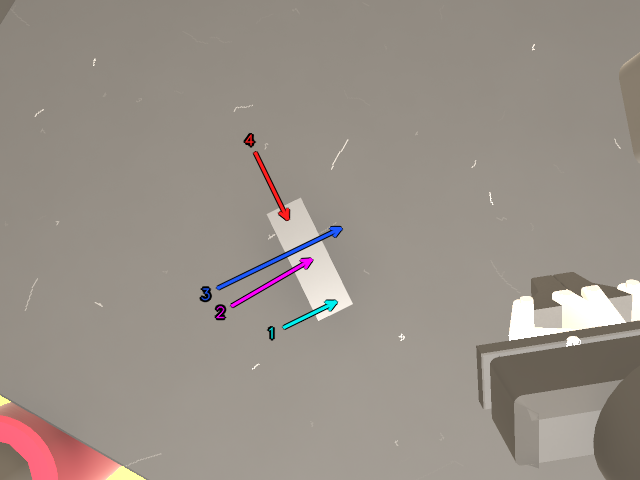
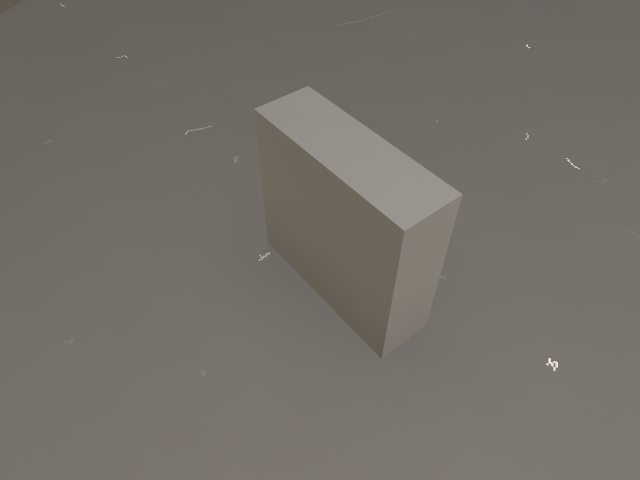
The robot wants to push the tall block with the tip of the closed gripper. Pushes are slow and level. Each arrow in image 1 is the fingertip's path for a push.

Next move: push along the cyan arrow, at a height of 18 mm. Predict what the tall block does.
It slides, and turns counterclockwise by about 35° (seen from above).
